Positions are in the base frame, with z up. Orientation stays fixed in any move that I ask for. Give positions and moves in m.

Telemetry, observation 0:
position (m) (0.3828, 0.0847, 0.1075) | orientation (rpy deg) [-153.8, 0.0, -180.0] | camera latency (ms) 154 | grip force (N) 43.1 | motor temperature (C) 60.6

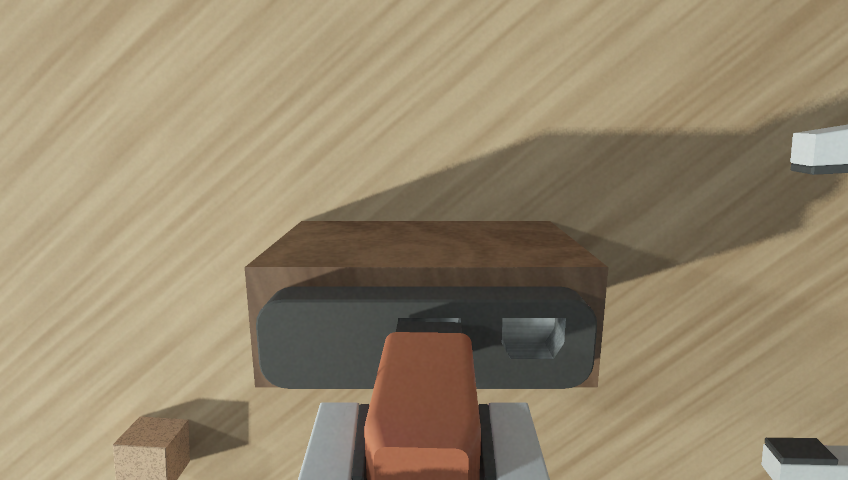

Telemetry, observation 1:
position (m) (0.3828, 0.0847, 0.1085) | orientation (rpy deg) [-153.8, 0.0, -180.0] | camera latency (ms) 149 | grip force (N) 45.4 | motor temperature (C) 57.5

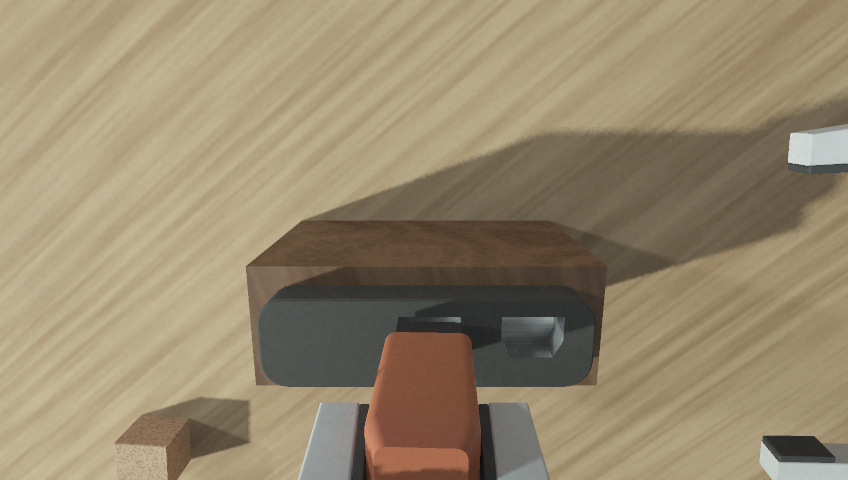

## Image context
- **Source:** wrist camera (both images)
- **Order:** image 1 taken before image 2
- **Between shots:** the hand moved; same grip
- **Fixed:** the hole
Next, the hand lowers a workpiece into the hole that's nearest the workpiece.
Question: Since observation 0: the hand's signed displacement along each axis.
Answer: (0.0000, 0.0000, 0.0010)
